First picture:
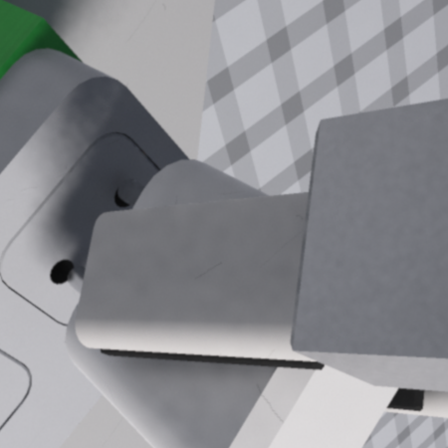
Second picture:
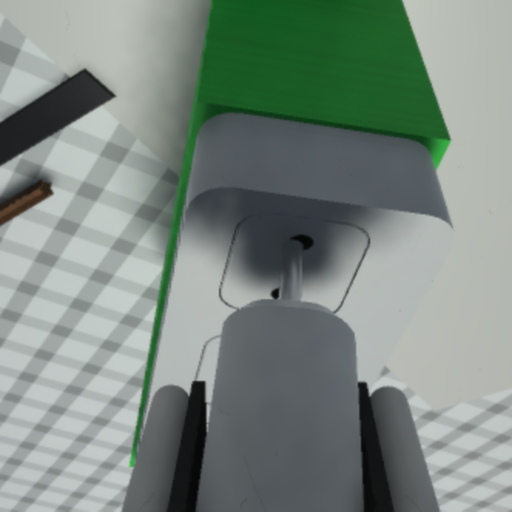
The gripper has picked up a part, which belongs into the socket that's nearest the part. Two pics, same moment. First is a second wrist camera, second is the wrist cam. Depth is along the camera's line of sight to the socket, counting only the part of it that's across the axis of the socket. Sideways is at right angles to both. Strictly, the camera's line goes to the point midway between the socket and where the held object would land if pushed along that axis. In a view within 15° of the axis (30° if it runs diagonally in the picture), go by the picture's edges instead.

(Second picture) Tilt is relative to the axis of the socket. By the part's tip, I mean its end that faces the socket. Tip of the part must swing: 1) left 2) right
1

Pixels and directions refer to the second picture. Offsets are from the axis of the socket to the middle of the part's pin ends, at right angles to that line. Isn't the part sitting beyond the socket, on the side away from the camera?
No

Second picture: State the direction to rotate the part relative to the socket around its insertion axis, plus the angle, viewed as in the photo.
clockwise, 12°

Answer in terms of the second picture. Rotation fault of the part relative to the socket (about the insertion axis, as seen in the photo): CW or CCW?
CCW
